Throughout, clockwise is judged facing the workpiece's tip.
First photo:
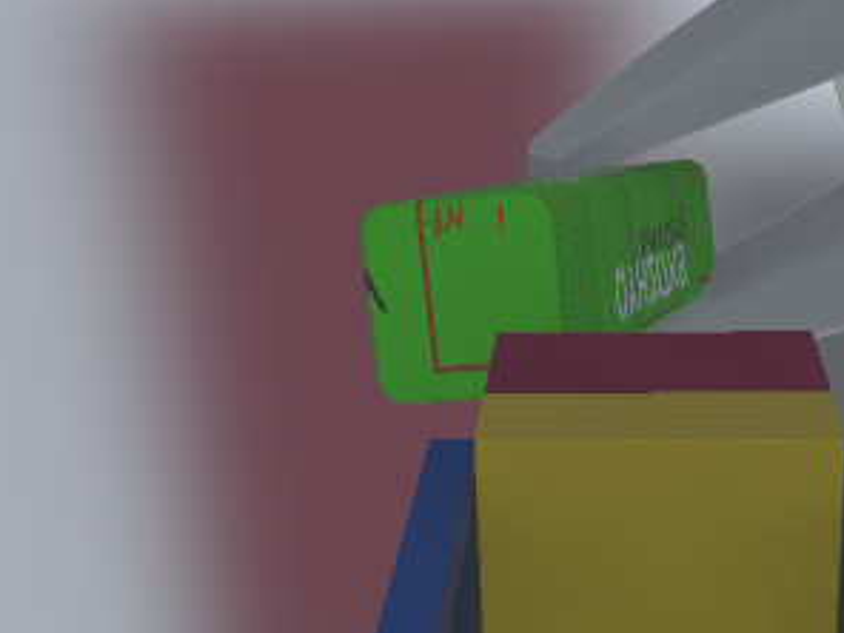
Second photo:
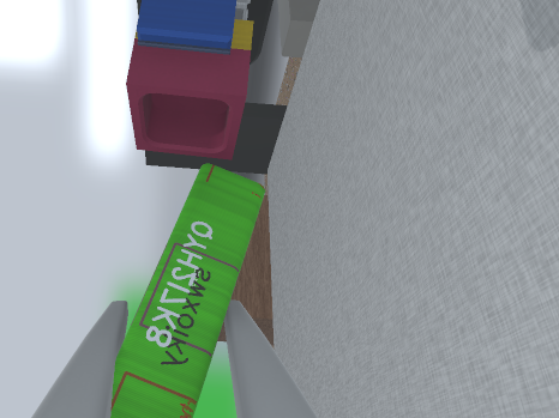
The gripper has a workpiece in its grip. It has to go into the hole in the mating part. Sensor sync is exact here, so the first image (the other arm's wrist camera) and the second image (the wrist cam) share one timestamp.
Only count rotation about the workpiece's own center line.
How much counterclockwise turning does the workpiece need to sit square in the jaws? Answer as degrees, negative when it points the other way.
-12
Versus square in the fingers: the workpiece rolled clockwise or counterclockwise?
Counterclockwise
